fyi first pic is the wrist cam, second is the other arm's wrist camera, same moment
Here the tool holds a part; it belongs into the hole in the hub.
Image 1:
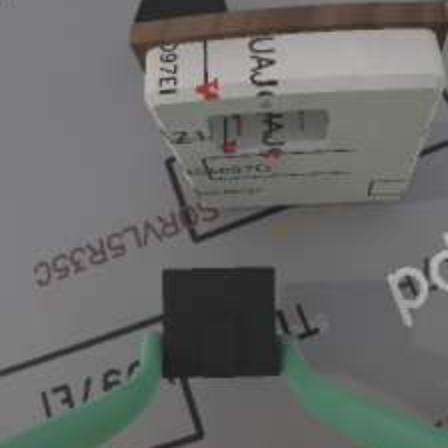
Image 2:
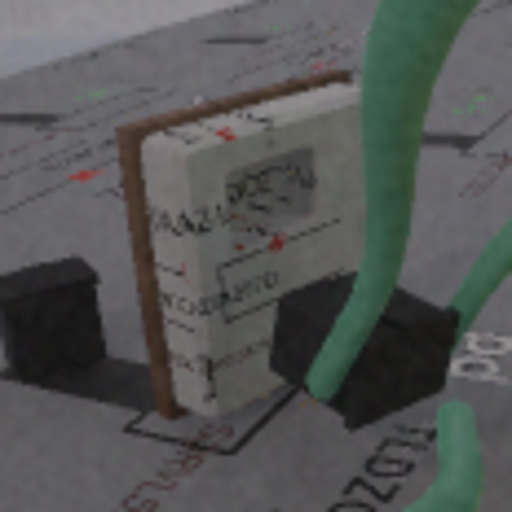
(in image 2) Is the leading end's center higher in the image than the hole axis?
no
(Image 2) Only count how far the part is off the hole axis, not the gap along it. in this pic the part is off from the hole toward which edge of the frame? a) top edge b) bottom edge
b
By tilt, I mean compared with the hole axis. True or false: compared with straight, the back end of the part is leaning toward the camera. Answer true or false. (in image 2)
false
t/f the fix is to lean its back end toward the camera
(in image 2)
true
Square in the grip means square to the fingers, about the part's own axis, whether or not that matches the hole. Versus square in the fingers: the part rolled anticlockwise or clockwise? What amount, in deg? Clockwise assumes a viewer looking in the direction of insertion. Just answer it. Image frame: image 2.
anticlockwise, 6.5°
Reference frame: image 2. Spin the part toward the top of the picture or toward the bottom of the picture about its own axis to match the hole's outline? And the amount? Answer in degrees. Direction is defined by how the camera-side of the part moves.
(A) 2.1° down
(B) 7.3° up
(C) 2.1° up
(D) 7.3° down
D
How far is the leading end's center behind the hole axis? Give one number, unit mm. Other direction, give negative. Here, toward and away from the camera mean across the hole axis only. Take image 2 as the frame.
-2.9
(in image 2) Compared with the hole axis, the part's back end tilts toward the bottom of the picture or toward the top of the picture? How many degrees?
down, 8.8°
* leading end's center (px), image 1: [218, 270]
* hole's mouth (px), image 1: [269, 132]
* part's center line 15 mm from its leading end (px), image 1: [220, 346]
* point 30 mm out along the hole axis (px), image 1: [274, 294]
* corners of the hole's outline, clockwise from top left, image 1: [203, 116], [329, 108], [328, 147], [217, 154]
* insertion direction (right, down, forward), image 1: [0.04, -0.96, 0.28]
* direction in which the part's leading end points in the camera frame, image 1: [-0.01, -0.99, 0.11]
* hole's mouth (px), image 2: [274, 197]
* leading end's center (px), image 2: [318, 318]
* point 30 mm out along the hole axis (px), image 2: [396, 229]
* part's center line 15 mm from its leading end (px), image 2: [384, 356]
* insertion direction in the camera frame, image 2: [-0.74, -0.21, 0.64]
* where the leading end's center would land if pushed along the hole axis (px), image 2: [233, 287]
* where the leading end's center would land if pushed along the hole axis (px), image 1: [219, 167]
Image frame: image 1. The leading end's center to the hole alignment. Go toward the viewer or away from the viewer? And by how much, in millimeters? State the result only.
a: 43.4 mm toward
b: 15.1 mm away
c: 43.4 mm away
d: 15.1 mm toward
d
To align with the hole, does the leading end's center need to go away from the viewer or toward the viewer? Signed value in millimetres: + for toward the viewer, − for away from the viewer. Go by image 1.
+15.1
